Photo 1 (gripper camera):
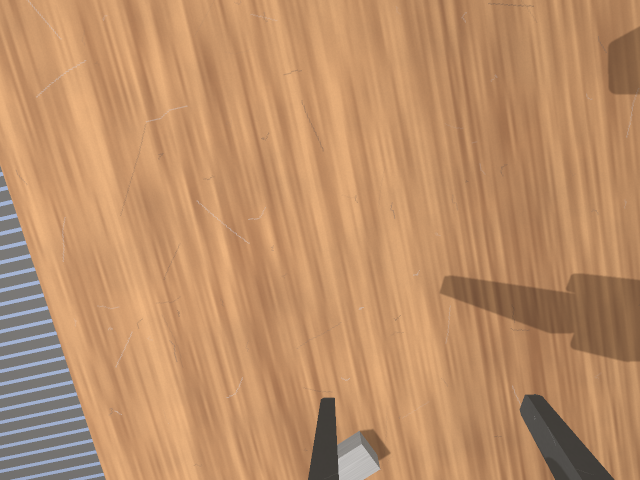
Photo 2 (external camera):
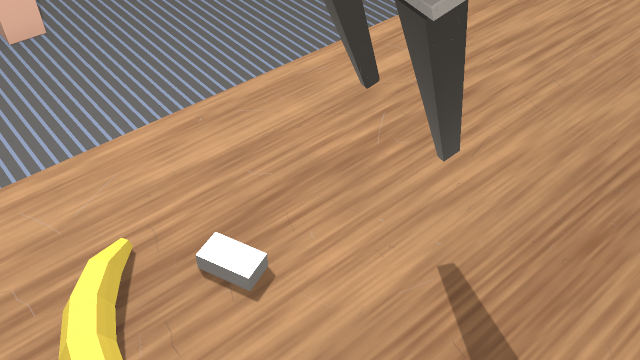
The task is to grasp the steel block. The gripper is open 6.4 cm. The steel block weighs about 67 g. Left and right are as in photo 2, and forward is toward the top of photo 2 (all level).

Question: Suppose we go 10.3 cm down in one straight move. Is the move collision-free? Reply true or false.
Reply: false
